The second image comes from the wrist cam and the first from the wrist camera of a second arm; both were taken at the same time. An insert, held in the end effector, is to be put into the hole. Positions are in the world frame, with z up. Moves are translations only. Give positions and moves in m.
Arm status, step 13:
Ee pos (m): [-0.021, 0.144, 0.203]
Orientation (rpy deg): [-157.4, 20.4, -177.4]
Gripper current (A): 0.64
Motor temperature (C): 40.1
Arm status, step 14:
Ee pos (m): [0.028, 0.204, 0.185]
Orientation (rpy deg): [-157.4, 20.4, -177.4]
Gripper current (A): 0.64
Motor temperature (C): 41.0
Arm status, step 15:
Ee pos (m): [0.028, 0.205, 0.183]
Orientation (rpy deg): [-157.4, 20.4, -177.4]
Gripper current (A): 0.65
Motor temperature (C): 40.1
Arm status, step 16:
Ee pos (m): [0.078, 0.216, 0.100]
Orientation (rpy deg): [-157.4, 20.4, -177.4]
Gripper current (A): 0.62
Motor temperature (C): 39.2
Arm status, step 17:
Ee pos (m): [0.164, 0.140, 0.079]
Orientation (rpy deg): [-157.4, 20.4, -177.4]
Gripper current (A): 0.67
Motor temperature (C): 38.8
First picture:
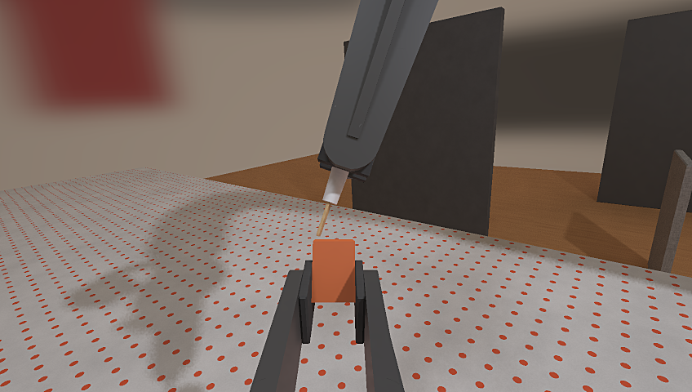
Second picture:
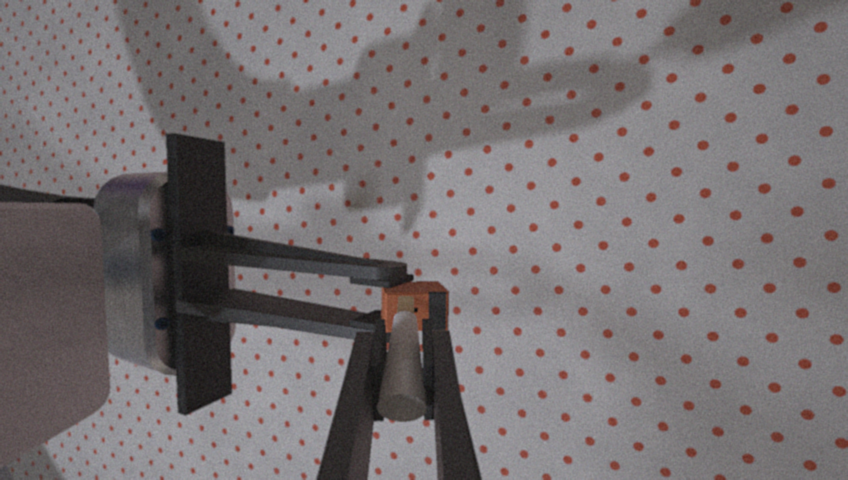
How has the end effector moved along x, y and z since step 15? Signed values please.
[0.136, -0.065, -0.104]
